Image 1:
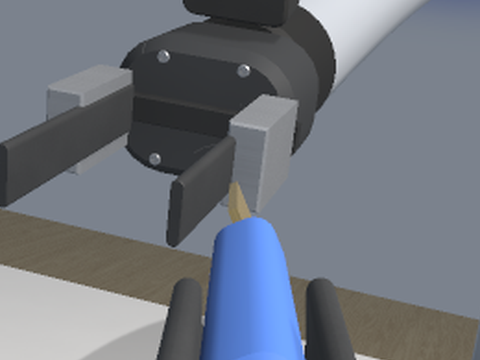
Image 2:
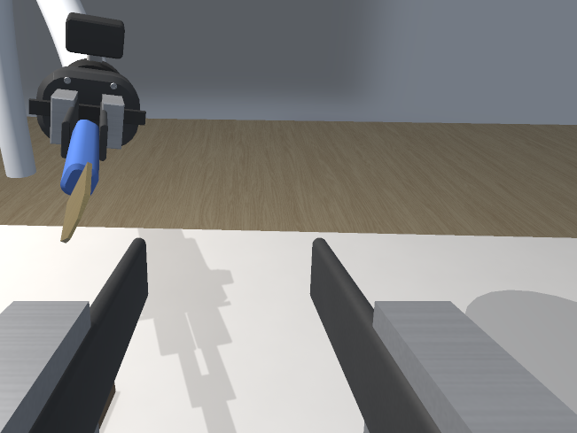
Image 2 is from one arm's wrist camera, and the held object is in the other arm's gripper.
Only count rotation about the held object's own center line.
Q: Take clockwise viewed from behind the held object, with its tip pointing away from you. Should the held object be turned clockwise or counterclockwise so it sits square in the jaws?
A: Clockwise

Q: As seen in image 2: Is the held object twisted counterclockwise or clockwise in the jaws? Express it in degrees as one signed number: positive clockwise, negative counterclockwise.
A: 22

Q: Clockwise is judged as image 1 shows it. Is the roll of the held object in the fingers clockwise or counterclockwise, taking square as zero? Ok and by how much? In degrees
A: Counterclockwise, 22°
